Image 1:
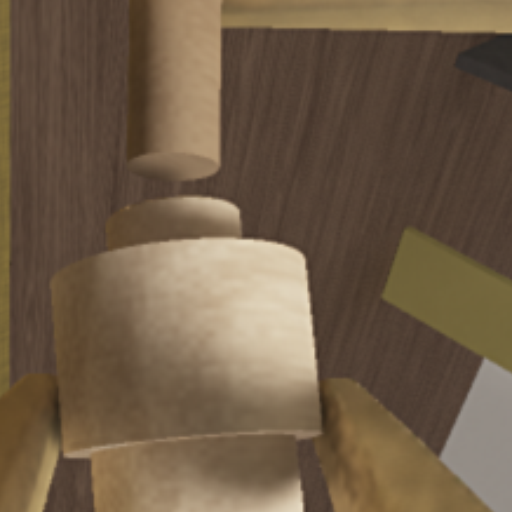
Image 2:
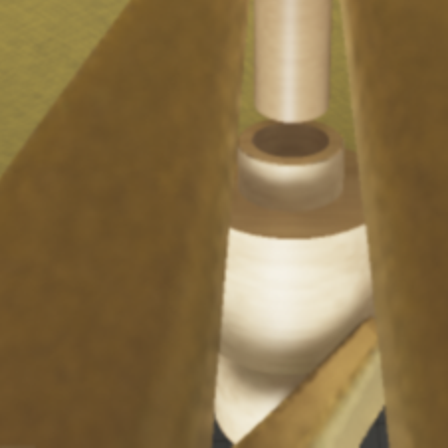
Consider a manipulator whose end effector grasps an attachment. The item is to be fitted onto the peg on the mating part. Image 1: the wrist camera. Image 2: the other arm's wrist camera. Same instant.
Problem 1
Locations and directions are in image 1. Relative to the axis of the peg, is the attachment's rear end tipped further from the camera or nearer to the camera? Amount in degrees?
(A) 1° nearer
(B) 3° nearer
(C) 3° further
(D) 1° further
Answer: B
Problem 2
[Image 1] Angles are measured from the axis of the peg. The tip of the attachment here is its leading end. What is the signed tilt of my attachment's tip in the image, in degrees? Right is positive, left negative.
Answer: -6°
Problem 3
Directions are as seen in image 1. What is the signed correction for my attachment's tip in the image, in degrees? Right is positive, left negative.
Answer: 6°
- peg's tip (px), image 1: (172, 167)
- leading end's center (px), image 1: (172, 218)
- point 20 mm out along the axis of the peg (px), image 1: (170, 309)
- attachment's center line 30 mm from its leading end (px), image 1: (191, 432)
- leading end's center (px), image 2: (290, 139)
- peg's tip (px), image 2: (291, 101)
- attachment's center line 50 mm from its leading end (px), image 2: (288, 391)
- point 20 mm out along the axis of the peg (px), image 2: (290, 201)
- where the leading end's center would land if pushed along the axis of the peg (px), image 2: (291, 102)
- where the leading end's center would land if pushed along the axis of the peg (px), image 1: (173, 166)
